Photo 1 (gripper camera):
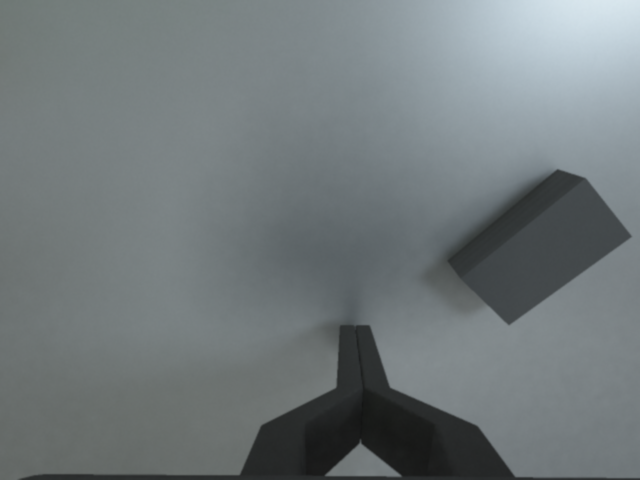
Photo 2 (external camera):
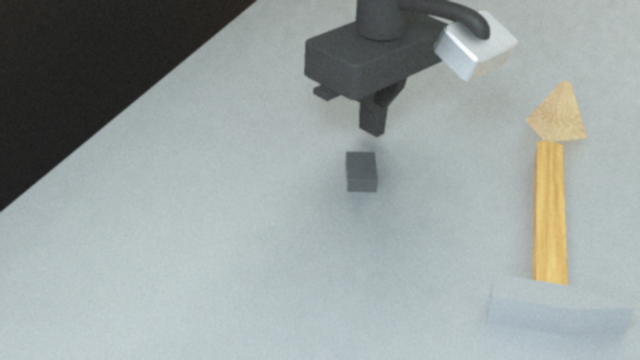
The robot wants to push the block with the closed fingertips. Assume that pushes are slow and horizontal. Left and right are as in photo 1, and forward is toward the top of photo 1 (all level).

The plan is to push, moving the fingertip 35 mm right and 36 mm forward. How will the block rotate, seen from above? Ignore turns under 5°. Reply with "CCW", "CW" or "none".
CW

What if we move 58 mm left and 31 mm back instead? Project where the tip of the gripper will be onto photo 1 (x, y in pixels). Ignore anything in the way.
(194, 418)

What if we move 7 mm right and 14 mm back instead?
(373, 383)

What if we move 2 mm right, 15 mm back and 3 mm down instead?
(358, 378)
